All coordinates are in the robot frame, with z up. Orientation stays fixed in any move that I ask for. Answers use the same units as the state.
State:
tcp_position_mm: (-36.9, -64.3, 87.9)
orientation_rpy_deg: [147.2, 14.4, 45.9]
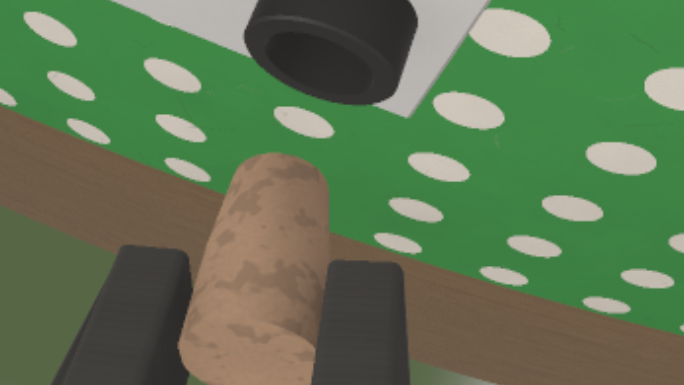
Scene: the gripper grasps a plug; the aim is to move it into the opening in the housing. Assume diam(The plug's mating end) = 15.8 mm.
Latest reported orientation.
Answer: [147.2, 14.4, 45.9]

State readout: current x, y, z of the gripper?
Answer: (-36.9, -64.3, 87.9)

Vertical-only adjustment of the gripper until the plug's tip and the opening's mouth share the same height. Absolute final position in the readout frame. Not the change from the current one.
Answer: (-36.9, -64.3, 70.3)
